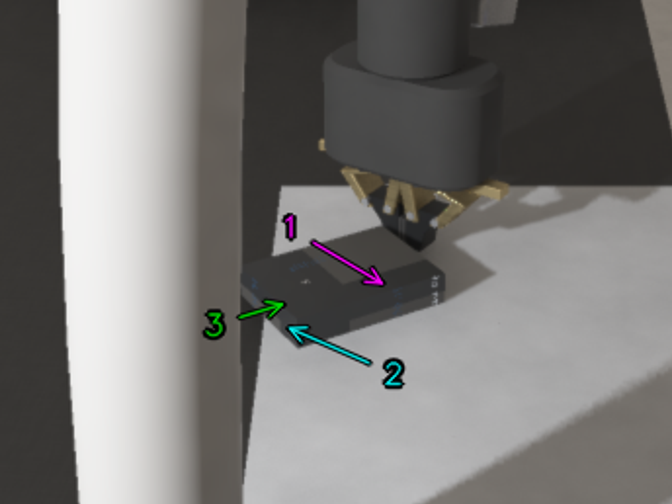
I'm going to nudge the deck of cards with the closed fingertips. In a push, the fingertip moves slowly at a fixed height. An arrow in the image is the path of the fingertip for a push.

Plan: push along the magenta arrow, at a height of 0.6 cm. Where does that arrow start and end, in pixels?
From (313, 242) to (381, 283)

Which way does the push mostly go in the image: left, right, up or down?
right

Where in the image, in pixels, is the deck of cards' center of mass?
(341, 284)

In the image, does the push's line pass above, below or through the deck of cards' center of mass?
Above it

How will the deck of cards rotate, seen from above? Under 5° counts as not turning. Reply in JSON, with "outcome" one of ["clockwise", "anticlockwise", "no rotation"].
{"outcome": "clockwise"}
